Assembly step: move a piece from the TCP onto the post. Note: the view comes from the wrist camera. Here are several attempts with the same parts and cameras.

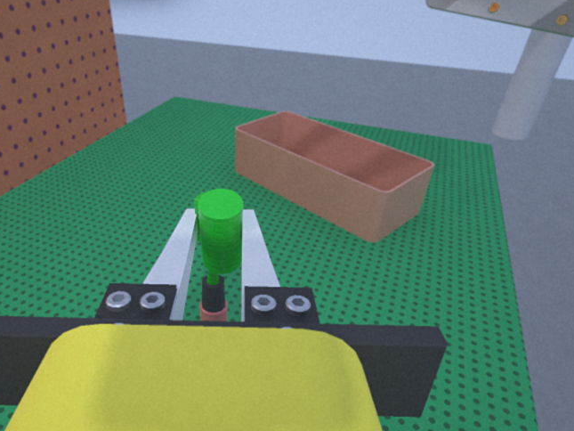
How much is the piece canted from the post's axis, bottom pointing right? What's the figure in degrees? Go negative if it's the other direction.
+1
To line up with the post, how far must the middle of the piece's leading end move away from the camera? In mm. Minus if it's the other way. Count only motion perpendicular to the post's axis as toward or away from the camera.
+3
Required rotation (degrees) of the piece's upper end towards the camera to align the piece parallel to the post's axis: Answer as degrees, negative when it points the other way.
-11
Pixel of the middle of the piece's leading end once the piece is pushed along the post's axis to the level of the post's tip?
(222, 268)
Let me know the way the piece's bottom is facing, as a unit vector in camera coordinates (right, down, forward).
[0.00, 0.69, 0.73]

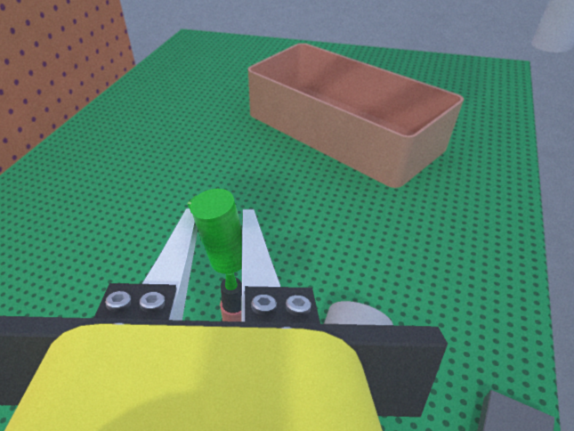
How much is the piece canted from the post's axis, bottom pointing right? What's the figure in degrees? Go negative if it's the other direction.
+8
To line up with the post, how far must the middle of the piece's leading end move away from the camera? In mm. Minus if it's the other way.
+1
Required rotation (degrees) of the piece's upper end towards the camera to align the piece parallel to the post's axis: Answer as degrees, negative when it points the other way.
+1
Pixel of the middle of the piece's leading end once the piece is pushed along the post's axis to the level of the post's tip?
(231, 275)
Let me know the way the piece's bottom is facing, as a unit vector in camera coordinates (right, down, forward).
[0.21, 0.69, 0.70]

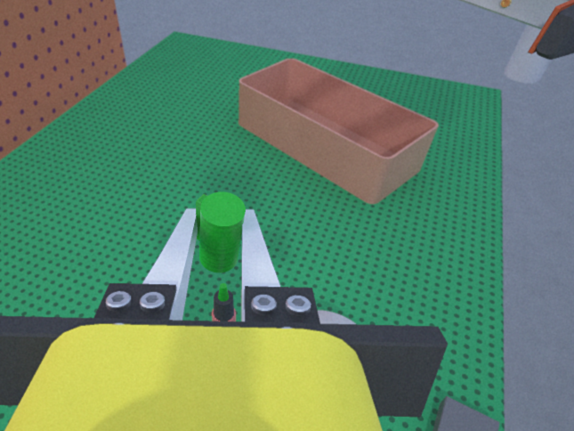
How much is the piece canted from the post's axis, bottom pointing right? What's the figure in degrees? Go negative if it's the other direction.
-4
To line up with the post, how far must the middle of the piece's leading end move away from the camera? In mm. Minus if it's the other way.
+8
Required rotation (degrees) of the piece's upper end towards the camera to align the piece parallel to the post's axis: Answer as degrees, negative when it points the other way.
-7
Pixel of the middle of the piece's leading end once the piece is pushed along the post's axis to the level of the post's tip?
(220, 300)
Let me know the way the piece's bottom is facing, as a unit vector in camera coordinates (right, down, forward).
[-0.07, 0.60, 0.80]

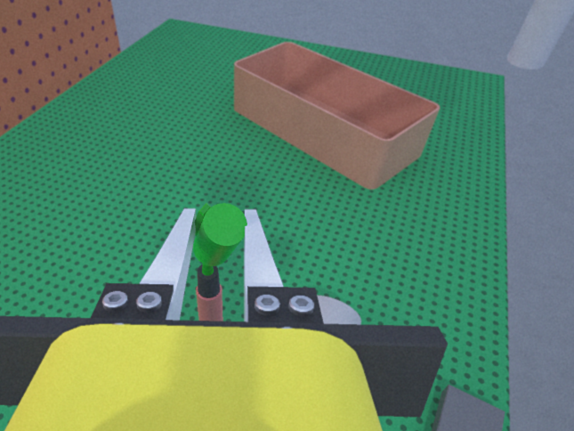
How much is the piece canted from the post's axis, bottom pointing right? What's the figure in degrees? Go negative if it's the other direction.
-10
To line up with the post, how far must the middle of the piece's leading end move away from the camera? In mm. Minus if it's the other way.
+2
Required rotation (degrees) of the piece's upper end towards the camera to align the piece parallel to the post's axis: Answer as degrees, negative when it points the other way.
-26
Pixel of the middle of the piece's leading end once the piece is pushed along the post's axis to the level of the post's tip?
(212, 260)
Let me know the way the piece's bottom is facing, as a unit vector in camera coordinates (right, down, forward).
[-0.20, 0.30, 0.93]

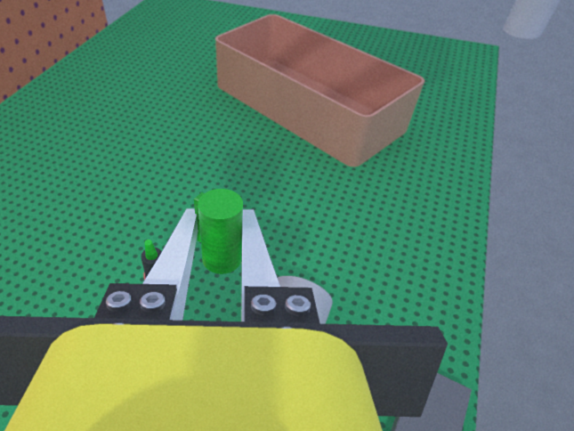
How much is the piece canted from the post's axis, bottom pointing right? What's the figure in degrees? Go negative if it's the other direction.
-2
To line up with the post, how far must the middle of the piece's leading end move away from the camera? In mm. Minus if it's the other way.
+17
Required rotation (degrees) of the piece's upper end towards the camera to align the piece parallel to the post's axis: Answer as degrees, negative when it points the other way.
+3
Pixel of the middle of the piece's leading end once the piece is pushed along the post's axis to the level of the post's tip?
(222, 264)
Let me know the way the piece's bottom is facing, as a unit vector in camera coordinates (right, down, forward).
[0.00, 0.69, 0.73]

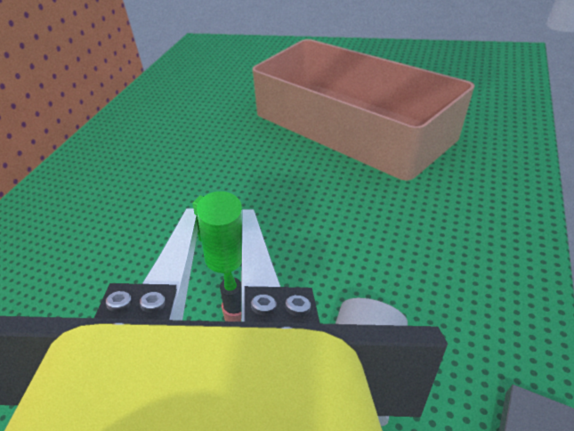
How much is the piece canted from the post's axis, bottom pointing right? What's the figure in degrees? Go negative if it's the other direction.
-4
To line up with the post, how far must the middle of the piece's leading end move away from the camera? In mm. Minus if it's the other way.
-1
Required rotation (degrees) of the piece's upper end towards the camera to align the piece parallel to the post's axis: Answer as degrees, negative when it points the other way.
-7
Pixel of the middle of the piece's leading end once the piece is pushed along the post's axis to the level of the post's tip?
(226, 269)
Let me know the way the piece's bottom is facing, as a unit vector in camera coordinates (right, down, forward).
[0.04, 0.61, 0.79]

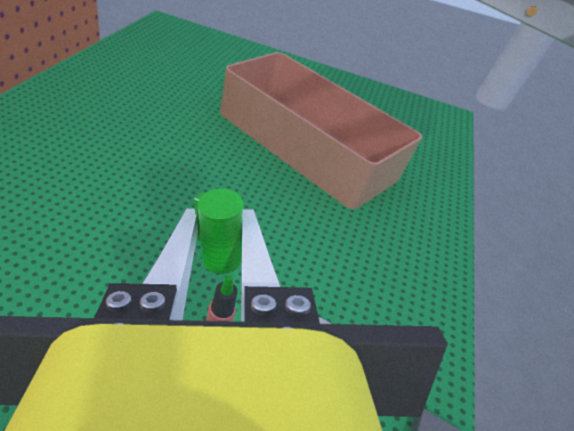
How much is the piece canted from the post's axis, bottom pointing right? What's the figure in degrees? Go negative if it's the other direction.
+8
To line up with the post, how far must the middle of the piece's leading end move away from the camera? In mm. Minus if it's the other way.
-1
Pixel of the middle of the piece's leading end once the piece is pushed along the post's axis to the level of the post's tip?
(219, 272)
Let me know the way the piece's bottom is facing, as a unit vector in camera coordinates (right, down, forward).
[0.00, 0.69, 0.73]

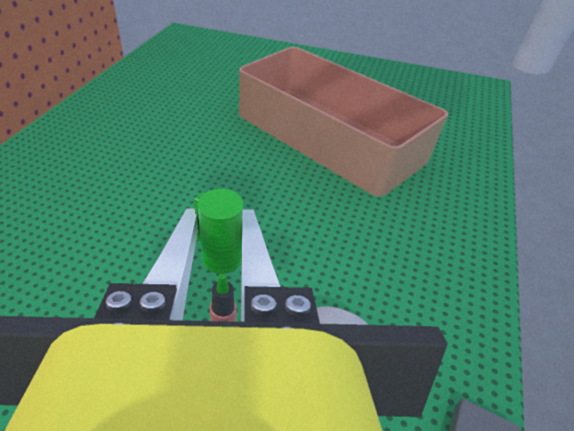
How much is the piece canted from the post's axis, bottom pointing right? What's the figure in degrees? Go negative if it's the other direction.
0
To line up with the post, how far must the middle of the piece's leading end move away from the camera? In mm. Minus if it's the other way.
0
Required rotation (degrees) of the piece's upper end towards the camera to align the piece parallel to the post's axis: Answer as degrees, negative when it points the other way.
0
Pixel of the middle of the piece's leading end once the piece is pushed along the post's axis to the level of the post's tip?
(222, 276)
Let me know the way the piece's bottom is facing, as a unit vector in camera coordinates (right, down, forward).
[0.00, 0.69, 0.73]
